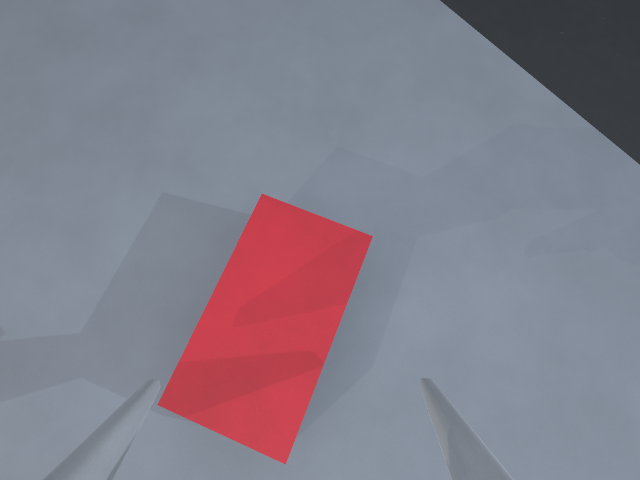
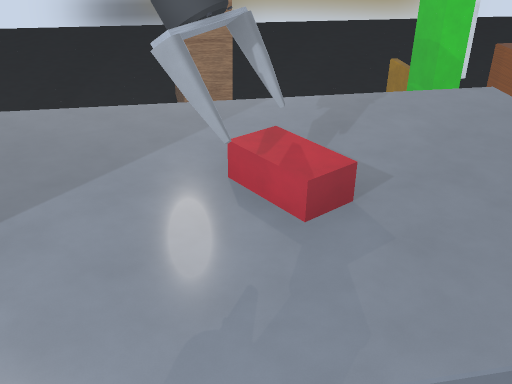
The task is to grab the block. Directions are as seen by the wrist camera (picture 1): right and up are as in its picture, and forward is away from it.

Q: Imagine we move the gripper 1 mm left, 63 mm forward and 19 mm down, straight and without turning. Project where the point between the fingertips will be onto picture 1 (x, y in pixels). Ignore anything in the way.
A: [298, 373]

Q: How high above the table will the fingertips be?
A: -2 mm

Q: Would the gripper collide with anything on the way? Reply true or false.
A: true
